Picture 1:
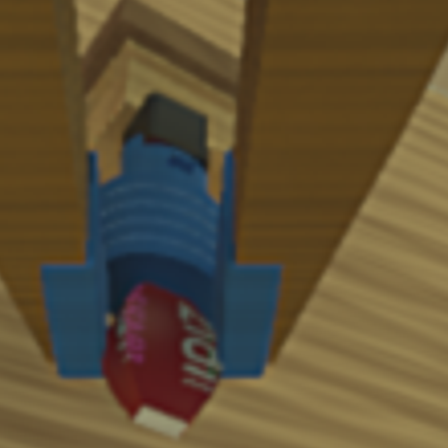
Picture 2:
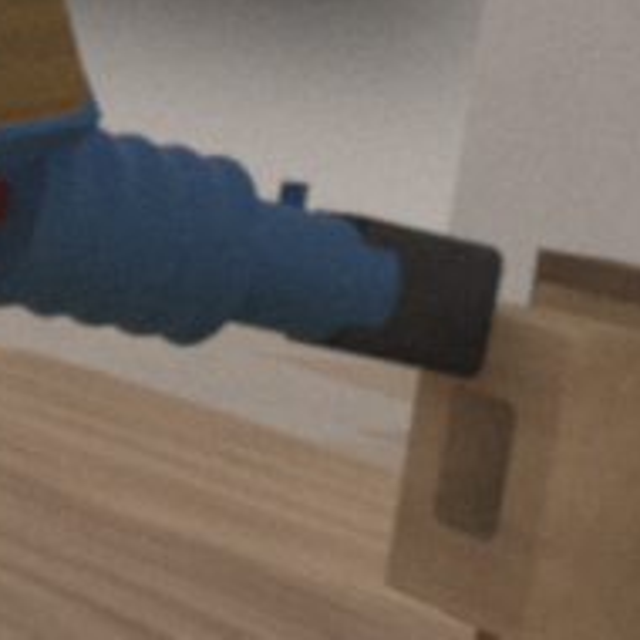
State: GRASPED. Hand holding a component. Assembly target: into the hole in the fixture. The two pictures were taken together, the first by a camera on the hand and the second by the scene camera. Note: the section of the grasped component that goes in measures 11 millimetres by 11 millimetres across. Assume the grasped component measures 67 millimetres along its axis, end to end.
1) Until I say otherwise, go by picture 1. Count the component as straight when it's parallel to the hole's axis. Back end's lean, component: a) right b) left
a
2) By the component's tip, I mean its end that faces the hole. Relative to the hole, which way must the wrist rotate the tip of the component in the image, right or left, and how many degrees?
Right, 2.8 degrees
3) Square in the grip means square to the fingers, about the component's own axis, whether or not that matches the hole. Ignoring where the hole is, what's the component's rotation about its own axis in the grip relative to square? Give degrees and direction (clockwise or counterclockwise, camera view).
28.7° clockwise
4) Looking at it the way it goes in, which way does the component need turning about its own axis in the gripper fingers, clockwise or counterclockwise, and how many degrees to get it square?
28.7° counterclockwise
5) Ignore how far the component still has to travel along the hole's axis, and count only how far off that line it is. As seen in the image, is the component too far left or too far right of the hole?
Too far right
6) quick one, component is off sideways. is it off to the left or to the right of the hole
to the right
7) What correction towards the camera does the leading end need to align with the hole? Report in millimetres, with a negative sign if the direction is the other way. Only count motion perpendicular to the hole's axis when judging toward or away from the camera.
-12.6
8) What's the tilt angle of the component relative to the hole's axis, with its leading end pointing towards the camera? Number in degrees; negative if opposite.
-3.6
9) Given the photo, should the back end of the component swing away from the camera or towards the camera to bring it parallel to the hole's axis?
Away
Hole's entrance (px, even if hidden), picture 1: (151, 185)
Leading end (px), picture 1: (164, 127)
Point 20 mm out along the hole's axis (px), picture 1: (142, 265)
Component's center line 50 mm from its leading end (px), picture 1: (161, 334)
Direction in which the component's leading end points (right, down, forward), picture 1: [0.02, -0.70, 0.71]
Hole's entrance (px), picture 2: (473, 462)
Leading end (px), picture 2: (463, 310)
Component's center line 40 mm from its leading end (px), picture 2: (22, 209)
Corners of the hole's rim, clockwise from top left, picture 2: (453, 382), (518, 404), (495, 546), (430, 519)
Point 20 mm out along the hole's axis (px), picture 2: (252, 438)
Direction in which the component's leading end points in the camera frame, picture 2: [0.85, 0.27, 0.46]
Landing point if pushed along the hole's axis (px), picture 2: (471, 311)
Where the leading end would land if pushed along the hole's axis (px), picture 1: (165, 124)
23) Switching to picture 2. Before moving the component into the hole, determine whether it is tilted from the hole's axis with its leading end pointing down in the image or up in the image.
Down
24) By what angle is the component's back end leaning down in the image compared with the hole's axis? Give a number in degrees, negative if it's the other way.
-4.3
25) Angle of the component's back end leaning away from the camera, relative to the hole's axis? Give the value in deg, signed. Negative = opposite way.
-1.3
